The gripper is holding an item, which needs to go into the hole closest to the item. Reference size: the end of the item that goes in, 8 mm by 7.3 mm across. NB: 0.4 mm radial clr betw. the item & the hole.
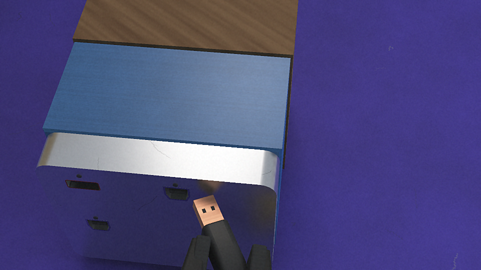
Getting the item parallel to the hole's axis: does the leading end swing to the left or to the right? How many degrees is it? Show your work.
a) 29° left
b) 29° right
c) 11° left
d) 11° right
Leading end at (202, 202)
20 mm back along its center line: (221, 246)
If it were straight, that would be at (194, 249)
The difference has a component of 26.6 px to the right
At about 2.74 px/mm, that's 26.6 / 2.74 = 9.7 mm
Its back end leans asin(9.7 / 20) = 29° that way, so its leading end points to the left
So: b
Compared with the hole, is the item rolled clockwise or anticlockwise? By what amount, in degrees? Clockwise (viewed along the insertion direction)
Clockwise, 8°
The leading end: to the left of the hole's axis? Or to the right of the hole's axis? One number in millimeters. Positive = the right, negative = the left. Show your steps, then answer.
Leading end at (202, 202), hole at (177, 193)
Gap along the axis ≈ 3.4 mm
Pushed straight in, it lands at (203, 194)
Its miss has a component of 26.3 px to the right
Scale that way ≈ 2.59 px/mm
Offset = 26.3 / 2.59 = 10.2 mm
So: 10.2
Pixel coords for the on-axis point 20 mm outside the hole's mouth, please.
(167, 240)
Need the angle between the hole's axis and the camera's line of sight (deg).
60°
